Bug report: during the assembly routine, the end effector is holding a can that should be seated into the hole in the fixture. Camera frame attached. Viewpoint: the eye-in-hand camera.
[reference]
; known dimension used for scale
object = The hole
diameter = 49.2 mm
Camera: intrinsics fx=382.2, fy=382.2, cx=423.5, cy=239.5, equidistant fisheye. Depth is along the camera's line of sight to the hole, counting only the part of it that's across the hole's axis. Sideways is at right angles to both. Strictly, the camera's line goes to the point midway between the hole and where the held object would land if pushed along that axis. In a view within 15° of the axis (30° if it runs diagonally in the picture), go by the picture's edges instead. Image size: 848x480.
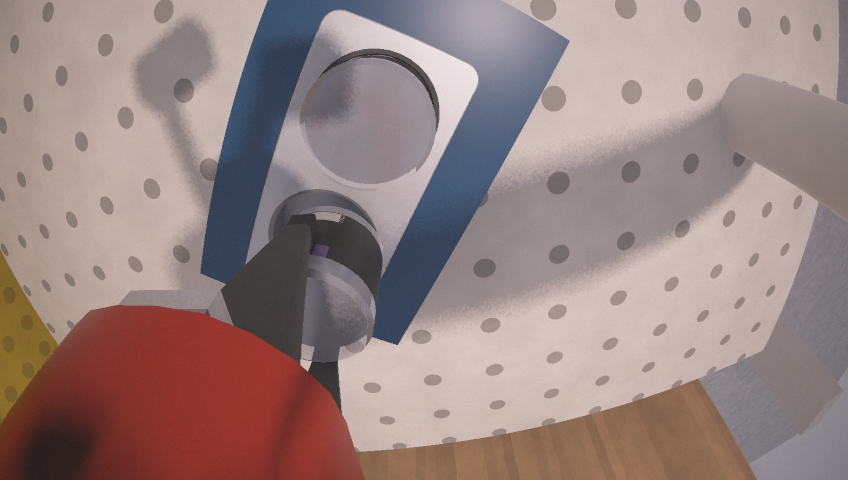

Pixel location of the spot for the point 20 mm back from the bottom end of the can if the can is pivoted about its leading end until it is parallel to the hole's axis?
x=324, y=274

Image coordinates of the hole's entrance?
x=322, y=242

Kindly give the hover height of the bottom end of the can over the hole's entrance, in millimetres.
4.1

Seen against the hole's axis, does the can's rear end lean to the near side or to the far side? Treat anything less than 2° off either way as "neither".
Far side

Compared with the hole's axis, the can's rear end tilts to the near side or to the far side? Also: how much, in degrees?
3° to the far side

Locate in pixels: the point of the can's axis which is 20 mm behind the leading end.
x=323, y=276

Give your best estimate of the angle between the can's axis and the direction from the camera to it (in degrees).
36

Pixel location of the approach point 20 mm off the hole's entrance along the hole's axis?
x=313, y=265

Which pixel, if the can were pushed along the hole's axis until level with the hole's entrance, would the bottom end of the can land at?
x=334, y=245

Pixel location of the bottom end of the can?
x=332, y=249

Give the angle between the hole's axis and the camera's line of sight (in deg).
32

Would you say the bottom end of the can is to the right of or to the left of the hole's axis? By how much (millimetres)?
5.9 mm right

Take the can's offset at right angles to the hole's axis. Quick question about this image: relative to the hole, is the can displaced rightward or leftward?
It's displaced rightward.

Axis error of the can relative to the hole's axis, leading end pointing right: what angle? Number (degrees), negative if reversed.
1
